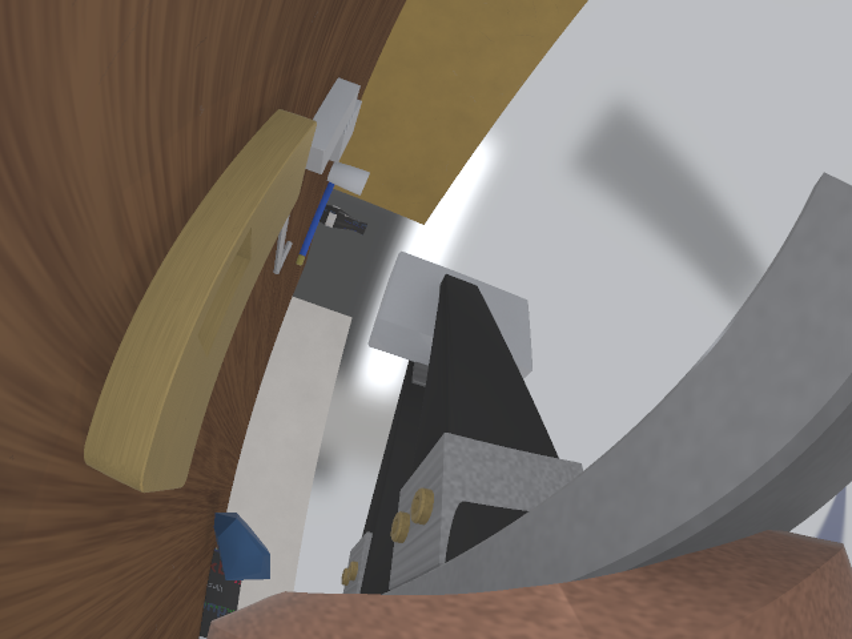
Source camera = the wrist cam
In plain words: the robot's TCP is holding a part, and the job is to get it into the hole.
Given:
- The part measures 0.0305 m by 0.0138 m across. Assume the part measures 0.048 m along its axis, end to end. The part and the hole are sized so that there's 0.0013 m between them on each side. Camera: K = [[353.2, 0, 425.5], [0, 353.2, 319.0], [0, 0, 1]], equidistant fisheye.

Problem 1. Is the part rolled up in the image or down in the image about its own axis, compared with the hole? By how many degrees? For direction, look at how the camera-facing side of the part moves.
11° up
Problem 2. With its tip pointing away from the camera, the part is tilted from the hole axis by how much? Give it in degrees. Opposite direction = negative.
8
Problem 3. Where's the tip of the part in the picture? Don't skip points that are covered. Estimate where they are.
(383, 295)
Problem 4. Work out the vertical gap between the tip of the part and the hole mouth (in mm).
43.0
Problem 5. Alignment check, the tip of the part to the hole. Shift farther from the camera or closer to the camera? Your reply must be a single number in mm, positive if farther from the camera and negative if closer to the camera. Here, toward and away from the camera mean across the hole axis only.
-13.8
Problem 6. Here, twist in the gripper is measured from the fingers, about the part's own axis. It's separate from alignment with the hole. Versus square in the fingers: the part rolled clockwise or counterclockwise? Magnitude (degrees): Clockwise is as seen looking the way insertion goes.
13° counterclockwise
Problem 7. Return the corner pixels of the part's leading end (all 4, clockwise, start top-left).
(398, 252), (377, 317), (367, 343), (388, 279)
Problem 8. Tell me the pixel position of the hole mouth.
(227, 291)
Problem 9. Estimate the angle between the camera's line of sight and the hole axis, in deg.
76
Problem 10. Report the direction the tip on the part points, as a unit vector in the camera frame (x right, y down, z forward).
[-0.93, -0.33, -0.16]
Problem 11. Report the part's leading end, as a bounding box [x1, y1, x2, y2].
[367, 252, 398, 343]
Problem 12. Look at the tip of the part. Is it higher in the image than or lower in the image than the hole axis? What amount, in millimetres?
14.0 mm higher
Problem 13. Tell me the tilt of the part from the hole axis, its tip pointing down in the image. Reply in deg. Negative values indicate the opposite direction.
0
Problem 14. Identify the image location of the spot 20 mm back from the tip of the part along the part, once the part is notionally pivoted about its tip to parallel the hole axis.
(441, 316)
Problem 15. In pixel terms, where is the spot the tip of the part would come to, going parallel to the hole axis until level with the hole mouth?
(253, 248)
